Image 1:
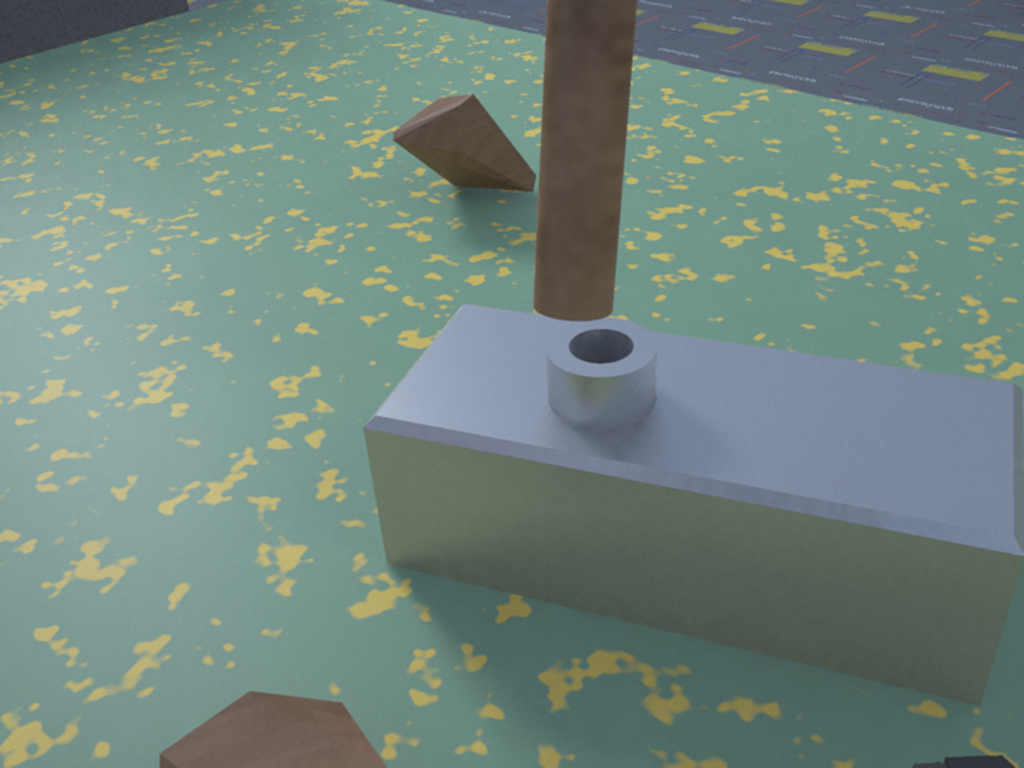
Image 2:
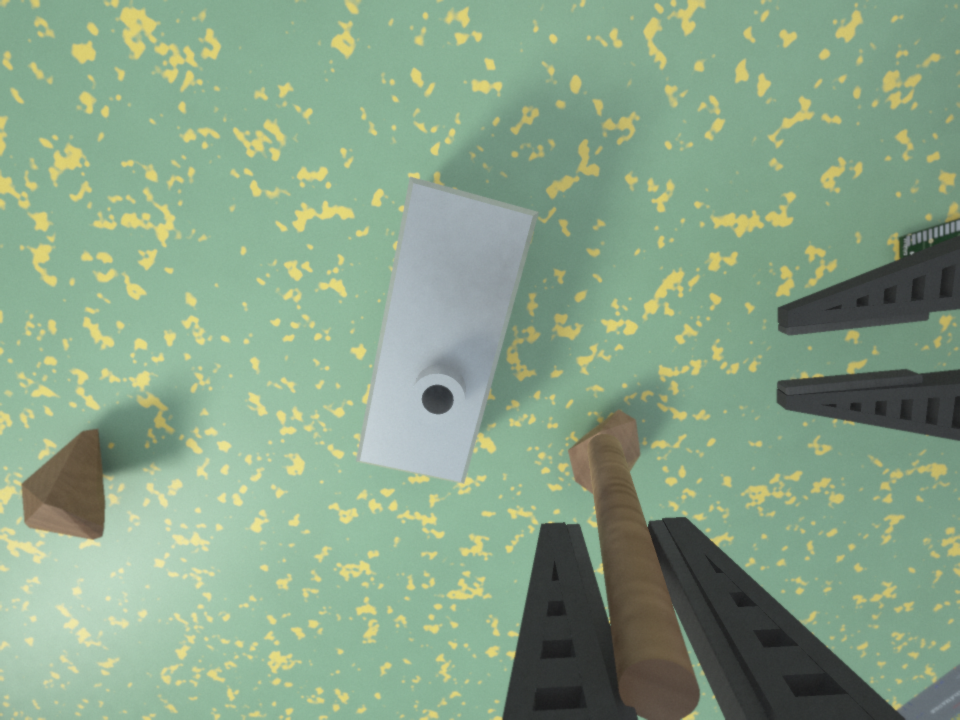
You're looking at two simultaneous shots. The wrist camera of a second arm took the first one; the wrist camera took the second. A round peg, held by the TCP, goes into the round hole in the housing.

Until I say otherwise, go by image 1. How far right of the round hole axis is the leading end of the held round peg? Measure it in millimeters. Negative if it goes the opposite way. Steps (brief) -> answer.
Tip at (573, 307), round hole at (601, 345)
Gap along the axis ≈ 31.8 mm
Pushed straight in, it lands at (580, 539)
Its miss has a component of 24.6 px left
Scale that way ≈ 7.46 px/mm
Offset = 24.6 / 7.46 = 3.3 mm
Answer: -3.3
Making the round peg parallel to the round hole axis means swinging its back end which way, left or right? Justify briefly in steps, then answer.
Tip at (573, 307)
20 mm back along its center line: (585, 105)
If it were straight, that would be at (567, 115)
The difference has a component of 18.4 px right
At about 10.94 px/mm, that's 18.4 / 10.94 = 1.7 mm
Its back end leans asin(1.7 / 20) = 5° that way, so its tip points left
Answer: Left
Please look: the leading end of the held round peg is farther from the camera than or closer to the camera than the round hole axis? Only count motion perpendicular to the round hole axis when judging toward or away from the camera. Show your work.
Image 1: tip at (573, 307), round hole at (601, 345)
Image 2: tip at (604, 449), round hole at (437, 399)
Let g be the gap along the axis, d the offset away from image 1's camera, and s the offset to the right in image 1
s ≈ -3.3 mm
In image 1 it looks 3.9 mm out along the axis: 0.84 g + 0.54 d + 0.01 s = 3.9
In image 2 it looks 41.4 mm across the axis (right is positive): -0.95 d - 0.3 s = 41.4
Solving: g = 32.0 mm, d = -42.5 mm
Answer: Closer
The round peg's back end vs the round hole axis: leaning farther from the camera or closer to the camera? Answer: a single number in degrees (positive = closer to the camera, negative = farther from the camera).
-11
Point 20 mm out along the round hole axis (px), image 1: (599, 225)
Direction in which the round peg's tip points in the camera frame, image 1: [-0.04, 0.91, 0.41]
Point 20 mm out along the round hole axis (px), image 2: (431, 428)
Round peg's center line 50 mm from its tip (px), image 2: (640, 609)
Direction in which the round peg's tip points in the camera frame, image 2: [0.16, -0.22, 0.96]
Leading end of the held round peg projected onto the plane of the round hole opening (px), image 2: (575, 399)
